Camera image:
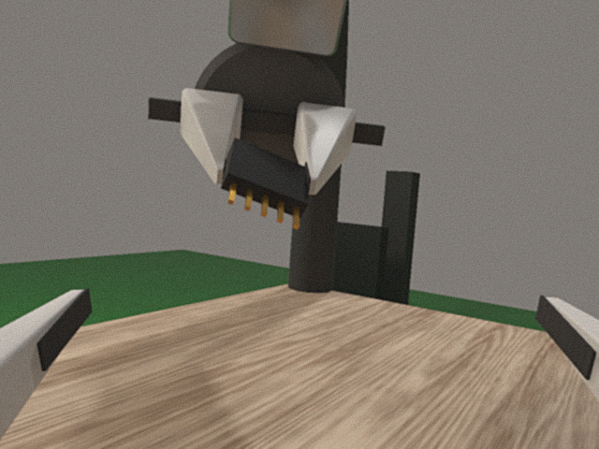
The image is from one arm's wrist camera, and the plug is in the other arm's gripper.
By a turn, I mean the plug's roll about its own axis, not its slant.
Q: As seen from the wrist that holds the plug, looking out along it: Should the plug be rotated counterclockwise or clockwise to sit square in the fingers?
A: clockwise
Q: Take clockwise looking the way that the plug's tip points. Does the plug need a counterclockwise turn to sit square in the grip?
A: no
